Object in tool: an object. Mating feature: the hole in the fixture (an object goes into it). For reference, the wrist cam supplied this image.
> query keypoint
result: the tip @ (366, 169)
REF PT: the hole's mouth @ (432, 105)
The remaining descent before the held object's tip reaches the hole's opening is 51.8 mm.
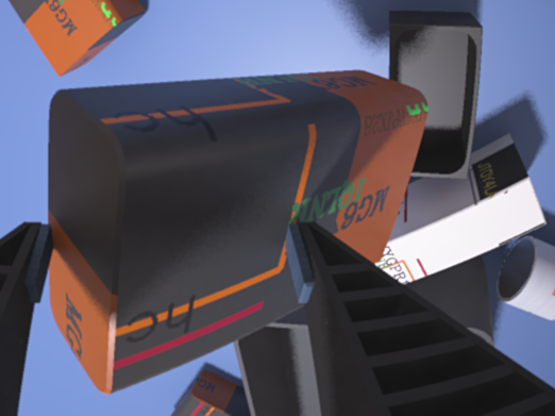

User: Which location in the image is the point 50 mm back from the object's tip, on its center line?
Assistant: (232, 214)
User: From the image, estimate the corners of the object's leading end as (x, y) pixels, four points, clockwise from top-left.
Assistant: (350, 68), (430, 95), (377, 267), (312, 226)
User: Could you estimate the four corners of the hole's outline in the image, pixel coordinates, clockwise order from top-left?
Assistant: (393, 29), (478, 31), (463, 175), (388, 171)
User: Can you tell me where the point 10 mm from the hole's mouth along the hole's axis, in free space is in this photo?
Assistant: (434, 116)
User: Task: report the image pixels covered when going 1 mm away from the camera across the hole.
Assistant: 2.6
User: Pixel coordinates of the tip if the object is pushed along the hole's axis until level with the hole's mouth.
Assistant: (375, 103)
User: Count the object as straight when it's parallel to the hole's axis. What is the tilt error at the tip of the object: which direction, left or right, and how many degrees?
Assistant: Right, 28°
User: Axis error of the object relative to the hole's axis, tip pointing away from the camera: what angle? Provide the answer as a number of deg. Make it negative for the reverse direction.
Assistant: 16
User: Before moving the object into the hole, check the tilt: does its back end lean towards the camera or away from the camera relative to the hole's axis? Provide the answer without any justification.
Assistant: Towards
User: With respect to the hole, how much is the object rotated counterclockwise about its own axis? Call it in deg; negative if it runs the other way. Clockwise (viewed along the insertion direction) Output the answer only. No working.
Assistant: -9
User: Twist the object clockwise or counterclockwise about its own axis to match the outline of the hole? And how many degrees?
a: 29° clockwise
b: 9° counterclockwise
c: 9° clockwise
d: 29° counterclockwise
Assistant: b
